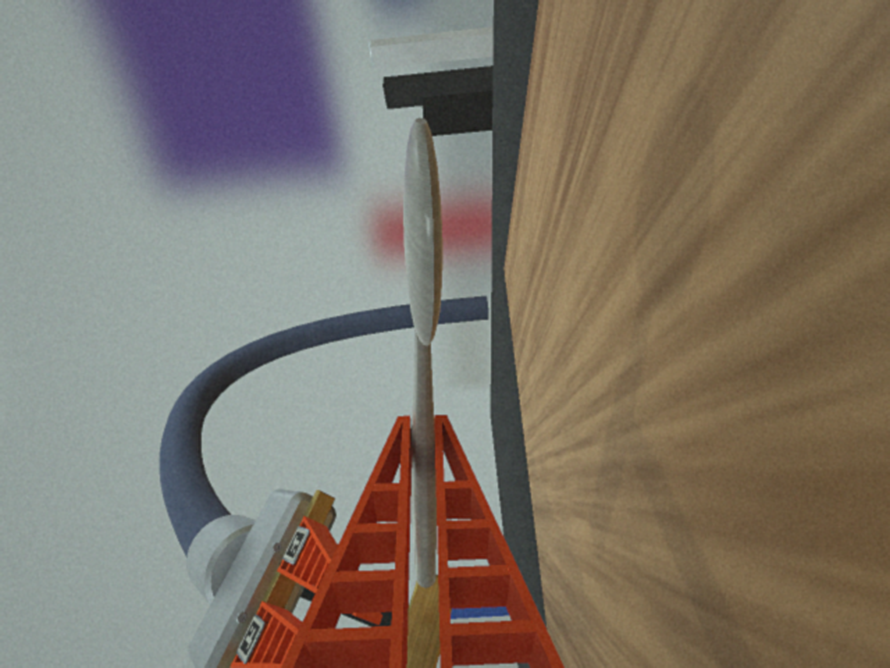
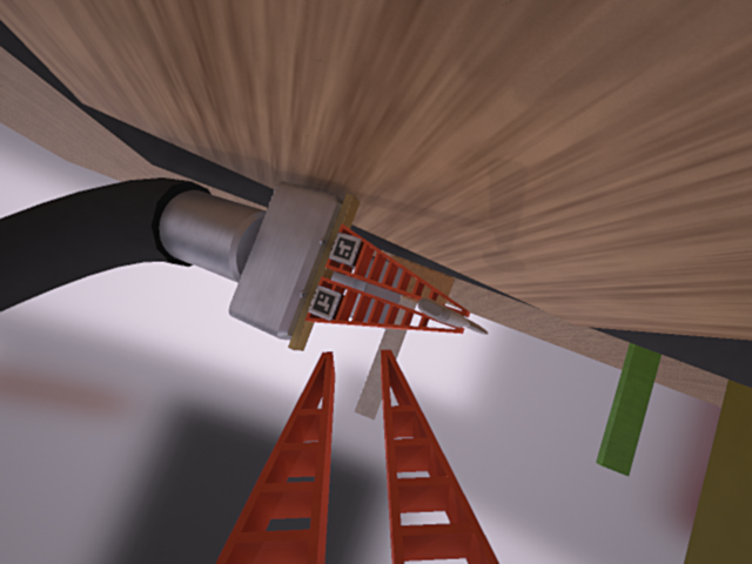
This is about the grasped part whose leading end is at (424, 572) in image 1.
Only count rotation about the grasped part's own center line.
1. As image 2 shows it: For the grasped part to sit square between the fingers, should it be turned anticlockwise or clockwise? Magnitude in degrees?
8° anticlockwise
